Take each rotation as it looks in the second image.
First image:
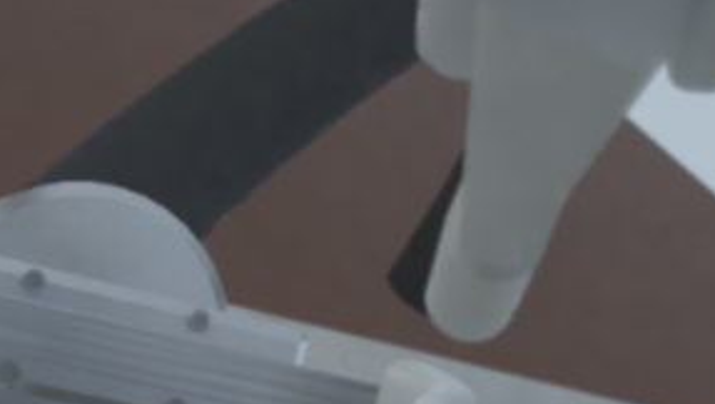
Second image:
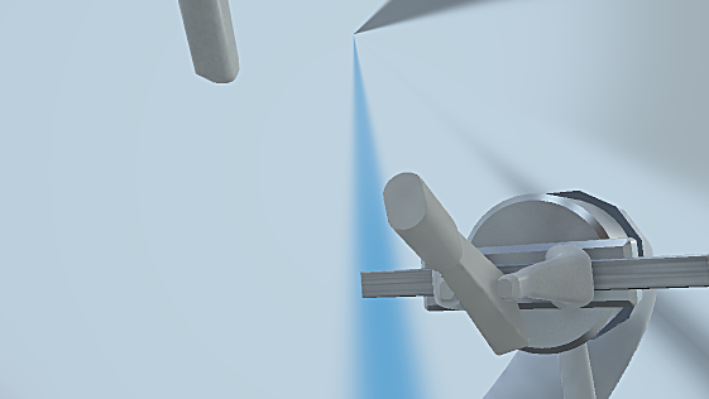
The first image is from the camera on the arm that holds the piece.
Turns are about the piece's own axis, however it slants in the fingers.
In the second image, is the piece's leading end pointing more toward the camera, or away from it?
toward
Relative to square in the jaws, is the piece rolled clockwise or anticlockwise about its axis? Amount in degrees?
anticlockwise, 19°
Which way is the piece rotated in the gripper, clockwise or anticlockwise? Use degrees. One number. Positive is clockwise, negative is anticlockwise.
-19
